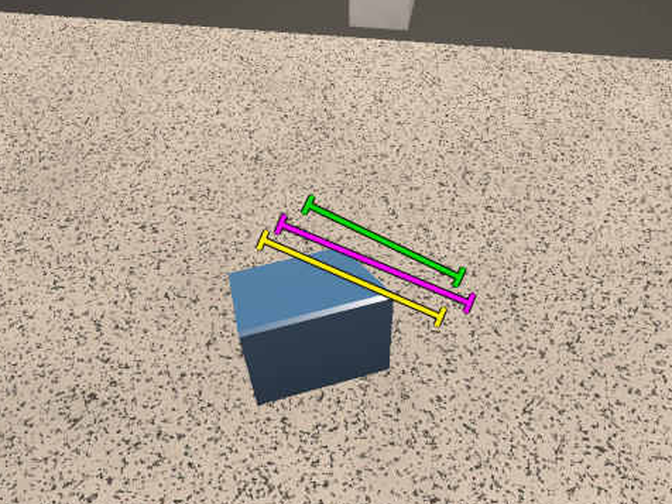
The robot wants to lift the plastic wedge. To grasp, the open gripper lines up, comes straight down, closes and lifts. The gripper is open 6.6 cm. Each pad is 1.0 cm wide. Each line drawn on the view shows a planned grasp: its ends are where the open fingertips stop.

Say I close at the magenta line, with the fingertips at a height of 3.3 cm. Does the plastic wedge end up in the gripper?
No
